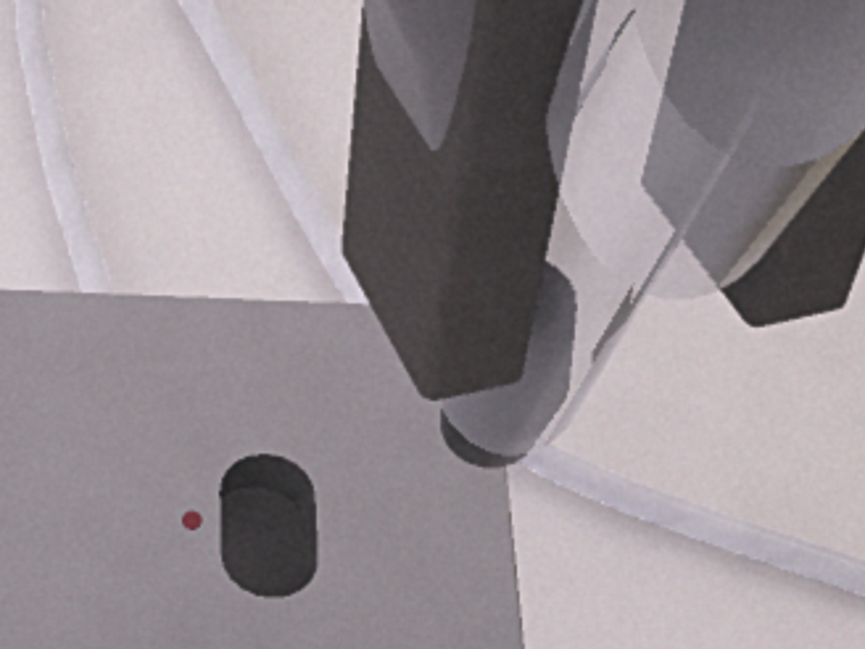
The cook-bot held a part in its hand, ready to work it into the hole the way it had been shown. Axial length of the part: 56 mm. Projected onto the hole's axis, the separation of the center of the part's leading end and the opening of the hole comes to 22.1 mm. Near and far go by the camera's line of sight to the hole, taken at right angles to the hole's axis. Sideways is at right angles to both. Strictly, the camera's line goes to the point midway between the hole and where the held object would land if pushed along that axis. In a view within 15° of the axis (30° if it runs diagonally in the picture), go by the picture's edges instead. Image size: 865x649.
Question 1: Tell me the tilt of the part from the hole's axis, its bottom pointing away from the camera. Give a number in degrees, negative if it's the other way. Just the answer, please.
9

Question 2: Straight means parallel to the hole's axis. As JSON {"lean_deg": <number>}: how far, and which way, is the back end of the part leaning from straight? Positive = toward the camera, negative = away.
{"lean_deg": 9}

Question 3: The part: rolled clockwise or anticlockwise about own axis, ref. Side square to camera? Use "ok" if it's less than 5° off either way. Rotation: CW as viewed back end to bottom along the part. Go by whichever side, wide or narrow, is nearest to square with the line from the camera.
anticlockwise

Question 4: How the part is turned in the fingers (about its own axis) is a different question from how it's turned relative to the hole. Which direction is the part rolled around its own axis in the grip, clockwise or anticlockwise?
clockwise

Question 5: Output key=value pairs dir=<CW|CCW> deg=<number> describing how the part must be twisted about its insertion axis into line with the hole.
dir=CCW deg=8
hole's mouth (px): (268, 524)
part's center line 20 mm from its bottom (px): (567, 265)
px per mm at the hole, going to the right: 10.1
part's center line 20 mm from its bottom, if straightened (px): (567, 232)
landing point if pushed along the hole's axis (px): (424, 527)
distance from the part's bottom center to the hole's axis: 1.5 cm
